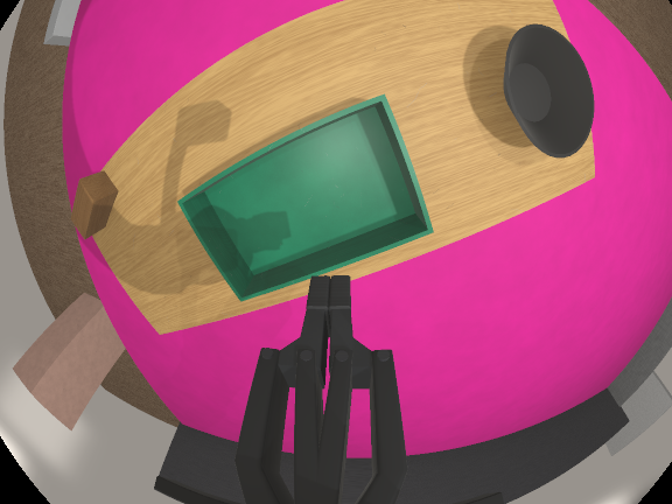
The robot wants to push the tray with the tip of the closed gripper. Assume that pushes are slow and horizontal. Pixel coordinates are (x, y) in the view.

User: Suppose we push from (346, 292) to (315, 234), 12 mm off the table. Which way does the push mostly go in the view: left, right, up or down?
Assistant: up

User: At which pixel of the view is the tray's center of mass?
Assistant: (302, 203)

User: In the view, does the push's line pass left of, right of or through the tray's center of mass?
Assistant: Through it

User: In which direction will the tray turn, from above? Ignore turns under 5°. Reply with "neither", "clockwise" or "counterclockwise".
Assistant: neither
